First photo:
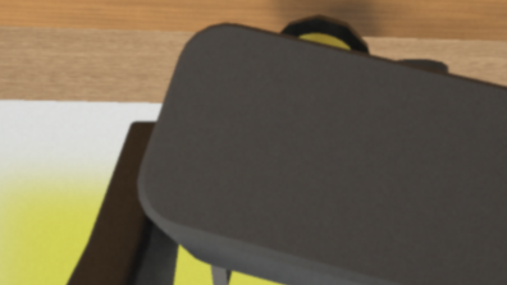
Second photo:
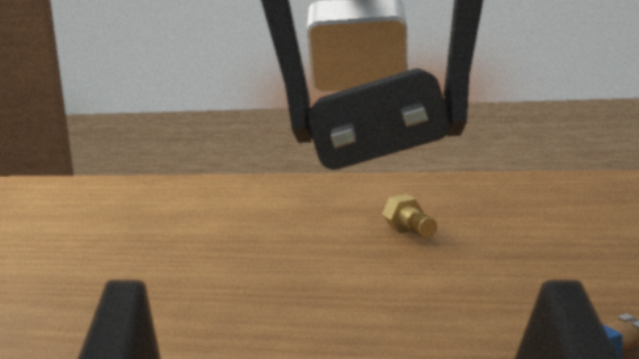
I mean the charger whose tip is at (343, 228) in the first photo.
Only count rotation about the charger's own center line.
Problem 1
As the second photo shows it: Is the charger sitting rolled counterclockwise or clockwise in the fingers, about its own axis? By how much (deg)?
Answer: 14° counterclockwise

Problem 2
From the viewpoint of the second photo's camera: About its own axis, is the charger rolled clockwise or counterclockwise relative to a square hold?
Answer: Counterclockwise

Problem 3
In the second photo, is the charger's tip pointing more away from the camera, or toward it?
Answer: Toward

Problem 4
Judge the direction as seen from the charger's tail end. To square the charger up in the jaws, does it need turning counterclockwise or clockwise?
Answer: Counterclockwise
